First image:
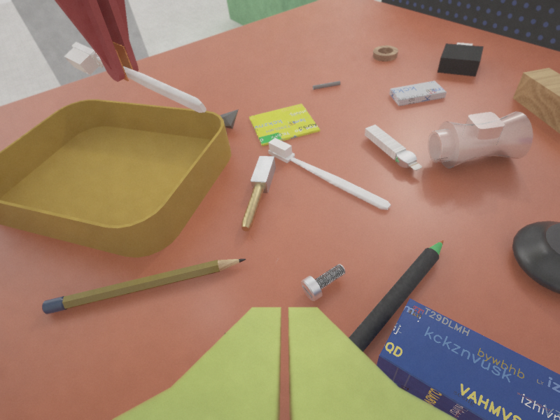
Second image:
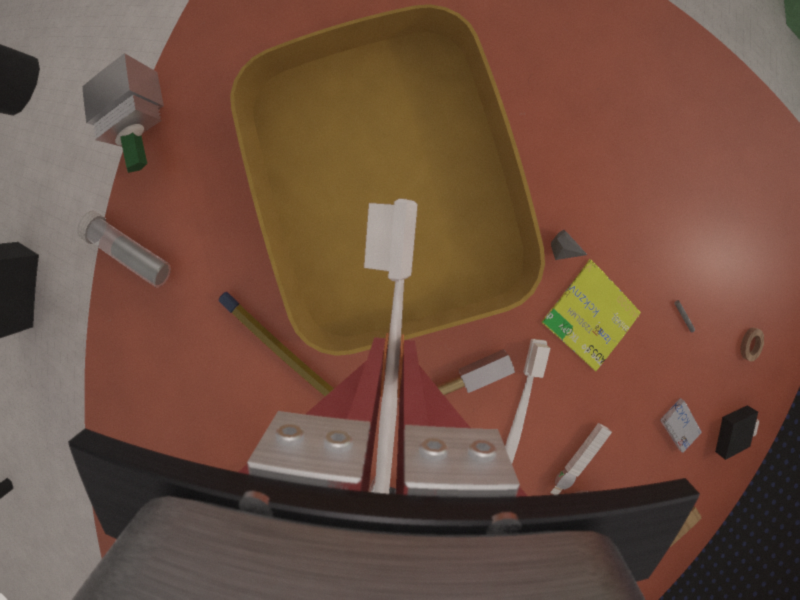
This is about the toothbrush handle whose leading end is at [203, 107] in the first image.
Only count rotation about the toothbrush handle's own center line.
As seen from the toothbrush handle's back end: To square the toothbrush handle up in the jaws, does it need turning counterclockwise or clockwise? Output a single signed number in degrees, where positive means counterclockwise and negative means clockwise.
+19
